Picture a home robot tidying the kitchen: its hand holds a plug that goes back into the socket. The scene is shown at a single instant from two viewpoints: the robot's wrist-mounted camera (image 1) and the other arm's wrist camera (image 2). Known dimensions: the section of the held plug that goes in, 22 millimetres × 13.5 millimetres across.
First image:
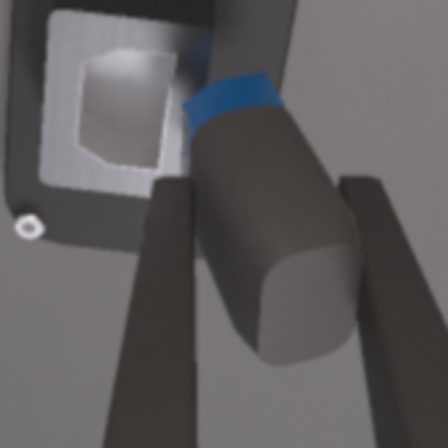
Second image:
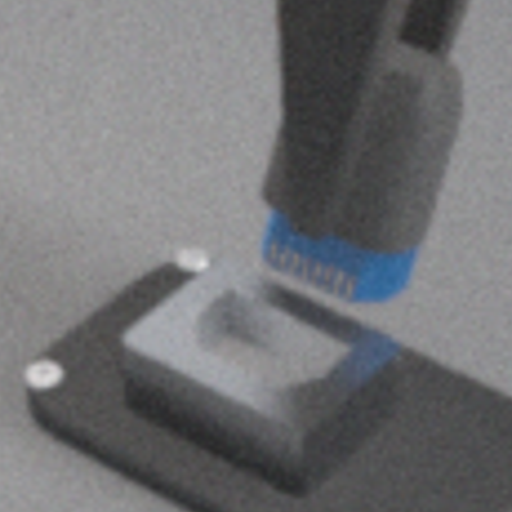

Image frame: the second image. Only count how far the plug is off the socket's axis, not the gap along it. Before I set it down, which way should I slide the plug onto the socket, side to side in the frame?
Left
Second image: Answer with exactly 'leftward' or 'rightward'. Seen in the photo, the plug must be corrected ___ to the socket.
leftward
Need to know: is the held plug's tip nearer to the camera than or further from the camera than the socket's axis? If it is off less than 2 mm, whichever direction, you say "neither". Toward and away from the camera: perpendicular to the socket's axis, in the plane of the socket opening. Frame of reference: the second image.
Further
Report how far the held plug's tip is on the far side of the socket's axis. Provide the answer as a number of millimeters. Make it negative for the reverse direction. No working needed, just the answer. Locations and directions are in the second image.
13.3
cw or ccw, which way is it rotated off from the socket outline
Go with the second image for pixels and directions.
ccw
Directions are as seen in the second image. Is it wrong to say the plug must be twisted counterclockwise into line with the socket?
Yes
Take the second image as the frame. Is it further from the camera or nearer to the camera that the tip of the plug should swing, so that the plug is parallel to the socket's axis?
Further
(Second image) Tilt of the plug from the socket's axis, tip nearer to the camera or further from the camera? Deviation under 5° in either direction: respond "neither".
Nearer
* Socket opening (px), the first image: (123, 109)
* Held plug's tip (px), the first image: (221, 133)
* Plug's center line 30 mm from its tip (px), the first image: (291, 271)
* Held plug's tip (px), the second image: (326, 273)
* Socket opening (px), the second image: (262, 341)
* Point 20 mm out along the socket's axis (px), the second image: (266, 233)
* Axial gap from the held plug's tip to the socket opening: 3.0 mm
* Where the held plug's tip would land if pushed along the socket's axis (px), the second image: (325, 288)
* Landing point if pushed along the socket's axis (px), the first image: (221, 122)
